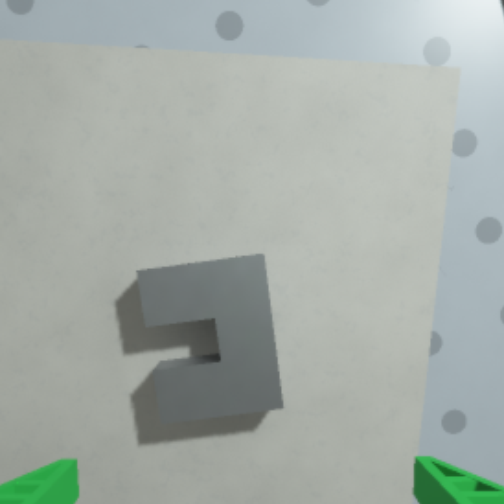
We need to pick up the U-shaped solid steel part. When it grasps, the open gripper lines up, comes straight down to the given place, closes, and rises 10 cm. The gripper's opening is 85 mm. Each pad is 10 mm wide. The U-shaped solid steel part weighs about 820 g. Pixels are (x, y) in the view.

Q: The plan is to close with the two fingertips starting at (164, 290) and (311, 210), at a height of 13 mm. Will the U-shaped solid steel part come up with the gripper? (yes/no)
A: no
